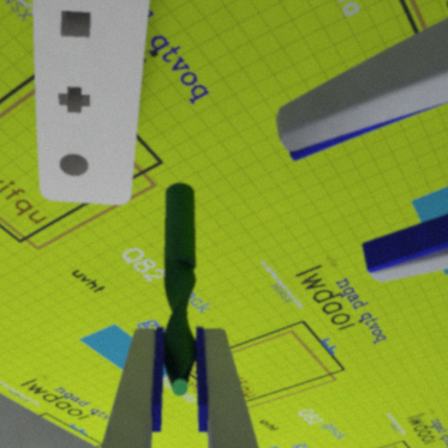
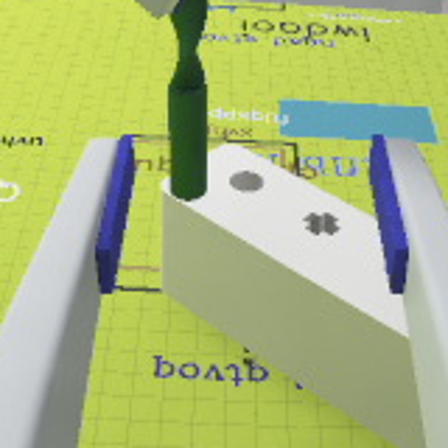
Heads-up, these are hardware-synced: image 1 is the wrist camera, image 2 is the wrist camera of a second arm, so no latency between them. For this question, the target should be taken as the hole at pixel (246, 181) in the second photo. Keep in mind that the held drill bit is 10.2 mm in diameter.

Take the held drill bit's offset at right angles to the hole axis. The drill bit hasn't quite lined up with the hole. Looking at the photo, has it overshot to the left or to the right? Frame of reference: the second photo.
It has overshot to the left.

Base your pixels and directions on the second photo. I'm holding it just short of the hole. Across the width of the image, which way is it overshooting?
To the left.

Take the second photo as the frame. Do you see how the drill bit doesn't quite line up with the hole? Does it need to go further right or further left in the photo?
It needs to go further right.

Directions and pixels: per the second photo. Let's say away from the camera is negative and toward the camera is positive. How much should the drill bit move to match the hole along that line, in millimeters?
-37.6 mm

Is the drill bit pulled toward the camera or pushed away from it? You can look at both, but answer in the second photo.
pulled

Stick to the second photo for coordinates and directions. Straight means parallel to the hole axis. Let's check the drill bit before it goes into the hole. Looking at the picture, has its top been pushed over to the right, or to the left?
Left

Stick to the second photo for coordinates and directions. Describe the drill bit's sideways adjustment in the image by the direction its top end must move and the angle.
Right, 2°

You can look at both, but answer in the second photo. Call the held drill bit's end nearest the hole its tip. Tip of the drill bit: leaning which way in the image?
Right
